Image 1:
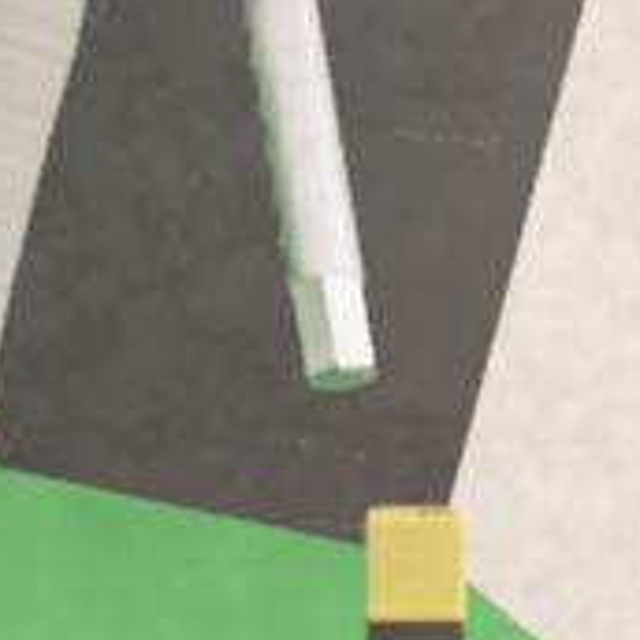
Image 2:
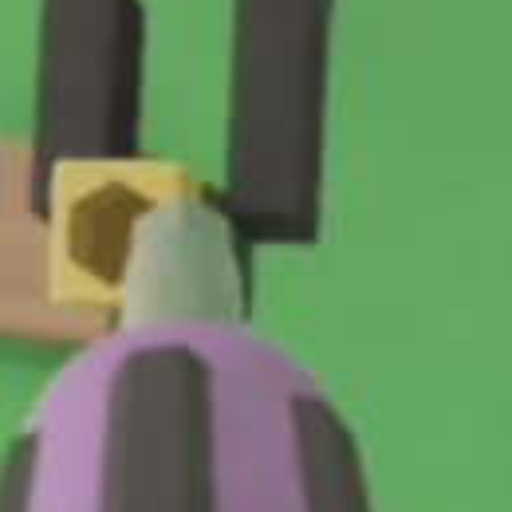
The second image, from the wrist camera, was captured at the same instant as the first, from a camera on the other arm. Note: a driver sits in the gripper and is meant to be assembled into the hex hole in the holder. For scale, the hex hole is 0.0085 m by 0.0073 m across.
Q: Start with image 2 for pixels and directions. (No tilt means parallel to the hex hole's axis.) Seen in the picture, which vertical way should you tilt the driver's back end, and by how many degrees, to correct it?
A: Up, 18°
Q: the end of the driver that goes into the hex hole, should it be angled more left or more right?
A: right
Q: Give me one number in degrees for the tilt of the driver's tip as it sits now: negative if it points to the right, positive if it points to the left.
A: +9°
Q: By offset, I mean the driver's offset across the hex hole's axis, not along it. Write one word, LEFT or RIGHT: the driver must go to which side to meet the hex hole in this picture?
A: LEFT
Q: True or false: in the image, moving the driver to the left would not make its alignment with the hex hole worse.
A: True
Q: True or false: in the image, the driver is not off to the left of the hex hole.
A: True
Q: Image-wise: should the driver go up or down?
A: Up
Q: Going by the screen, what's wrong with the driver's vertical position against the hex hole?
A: It's low
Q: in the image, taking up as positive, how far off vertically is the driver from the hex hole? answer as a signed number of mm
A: -1.7 mm
